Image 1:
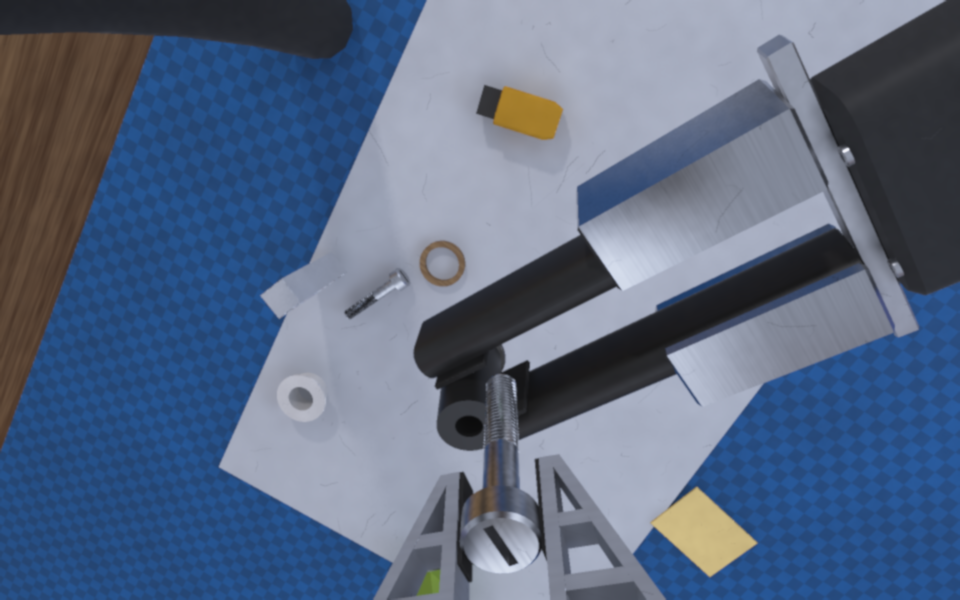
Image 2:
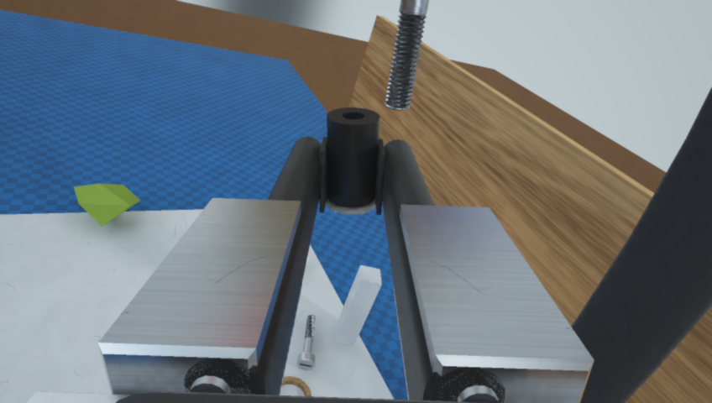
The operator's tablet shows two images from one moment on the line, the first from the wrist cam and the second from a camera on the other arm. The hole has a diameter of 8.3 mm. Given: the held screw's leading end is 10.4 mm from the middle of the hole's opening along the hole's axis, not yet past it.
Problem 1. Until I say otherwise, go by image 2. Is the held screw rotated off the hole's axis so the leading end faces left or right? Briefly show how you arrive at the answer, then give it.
Leading end at (397, 106)
20 mm back along its center line: (408, 38)
If it were straight, that would be at (402, 37)
The difference has a component of 5.7 px right
At about 3.52 px/mm, that's 5.7 / 3.52 = 1.6 mm
Its tail end leans asin(1.6 / 20) = 5° that way, so its leading end points left
So: Left
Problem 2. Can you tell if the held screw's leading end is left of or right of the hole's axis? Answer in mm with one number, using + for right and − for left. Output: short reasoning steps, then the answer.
Leading end at (397, 106), hole at (353, 115)
Gap along the axis ≈ 10.4 mm
Pushed straight in, it lands at (394, 137)
Its miss has a component of 42.3 px right
Scale that way ≈ 2.93 px/mm
Offset = 42.3 / 2.93 = 14.4 mm
So: 14.4
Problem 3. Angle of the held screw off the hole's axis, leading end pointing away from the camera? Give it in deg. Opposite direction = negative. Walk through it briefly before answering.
If it were straight, the held screw would be seen about 73° from end-on
It's seen about 71° from end-on
Its tail end leans 73 - 71 = 2° toward the camera, so its leading end points away from the camera
So: 2
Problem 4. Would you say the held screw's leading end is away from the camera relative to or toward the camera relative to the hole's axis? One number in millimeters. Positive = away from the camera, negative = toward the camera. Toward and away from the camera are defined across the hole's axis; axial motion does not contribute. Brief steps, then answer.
Image 2: leading end at (397, 106), hole at (353, 115)
Image 1: leading end at (501, 386), hole at (469, 426)
Let g be the gap along the axis, d the offset away from image 2's camera, and s the offset to the right in image 2
s ≈ 14.4 mm
In image 2 it looks 3.2 mm out along the axis: 0.95 g + 0.32 d - 0.02 s = 3.2
In image 1 it looks 7.8 mm across the axis (right is positive): -0.81 d - 0.59 s = 7.8
Solving: g = 10.4 mm, d = -20.1 mm
So: -20.1
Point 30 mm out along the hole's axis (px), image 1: (464, 507)
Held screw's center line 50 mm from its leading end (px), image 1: (501, 532)
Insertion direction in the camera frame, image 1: [0.02, -0.50, 0.87]
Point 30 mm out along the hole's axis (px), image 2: (355, 27)
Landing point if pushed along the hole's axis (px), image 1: (501, 362)
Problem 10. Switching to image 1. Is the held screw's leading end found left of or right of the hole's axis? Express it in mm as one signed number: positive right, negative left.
8.6
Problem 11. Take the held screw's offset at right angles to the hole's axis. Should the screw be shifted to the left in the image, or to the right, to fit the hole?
It should be shifted to the left.
